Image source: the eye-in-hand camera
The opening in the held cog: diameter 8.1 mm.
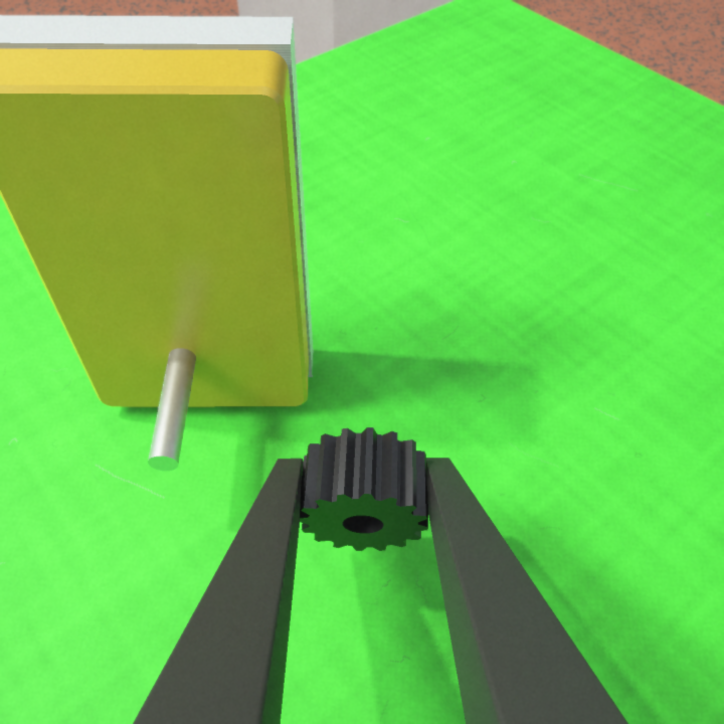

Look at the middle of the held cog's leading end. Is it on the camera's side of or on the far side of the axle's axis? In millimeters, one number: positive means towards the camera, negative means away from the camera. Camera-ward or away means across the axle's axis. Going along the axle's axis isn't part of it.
11.1
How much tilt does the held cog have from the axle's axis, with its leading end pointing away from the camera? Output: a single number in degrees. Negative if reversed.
-0.6
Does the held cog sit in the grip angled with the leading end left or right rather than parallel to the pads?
right
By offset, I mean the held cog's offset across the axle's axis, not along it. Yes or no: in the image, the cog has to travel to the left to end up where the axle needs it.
Yes
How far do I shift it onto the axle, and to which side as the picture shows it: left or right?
42.2 mm to the left
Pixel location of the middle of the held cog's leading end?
(365,460)
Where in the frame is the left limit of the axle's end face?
(147,462)
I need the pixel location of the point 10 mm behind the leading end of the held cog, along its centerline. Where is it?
(363,504)
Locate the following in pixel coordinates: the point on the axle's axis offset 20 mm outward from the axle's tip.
(146,552)
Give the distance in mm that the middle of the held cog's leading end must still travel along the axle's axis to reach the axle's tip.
2.6 mm
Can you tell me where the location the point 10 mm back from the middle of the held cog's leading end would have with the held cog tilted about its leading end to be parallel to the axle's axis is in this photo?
(366,504)
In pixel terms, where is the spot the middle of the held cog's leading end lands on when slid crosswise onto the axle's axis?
(161,474)
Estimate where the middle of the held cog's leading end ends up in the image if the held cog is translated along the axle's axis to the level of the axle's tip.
(365,450)
